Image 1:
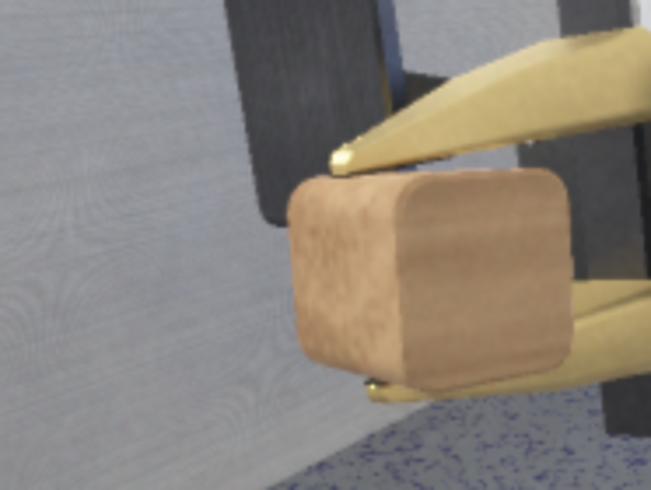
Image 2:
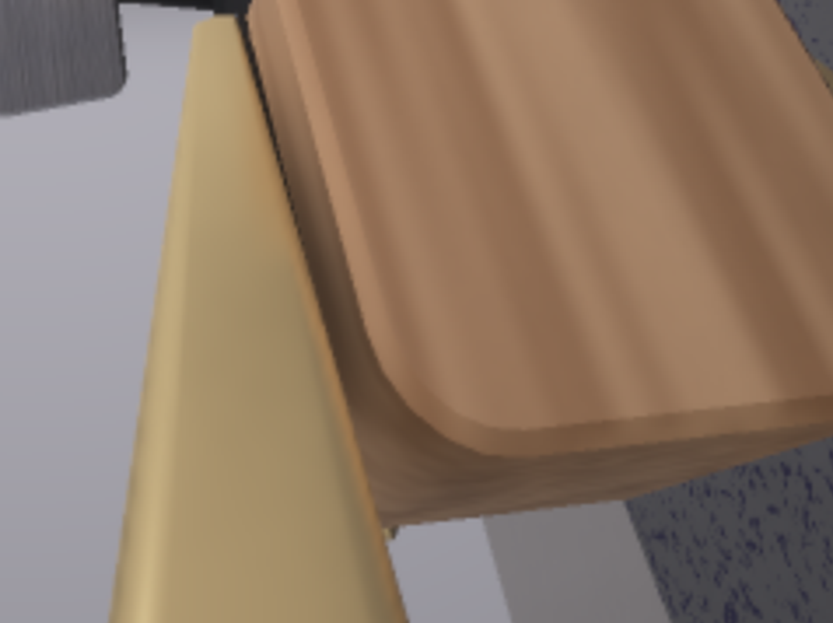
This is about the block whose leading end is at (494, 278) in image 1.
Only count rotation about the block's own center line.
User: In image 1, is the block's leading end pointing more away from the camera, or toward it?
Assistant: Toward
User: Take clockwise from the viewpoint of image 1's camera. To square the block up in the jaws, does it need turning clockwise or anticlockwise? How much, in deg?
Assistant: 5° anticlockwise
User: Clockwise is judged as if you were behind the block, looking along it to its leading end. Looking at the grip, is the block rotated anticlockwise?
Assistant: Yes
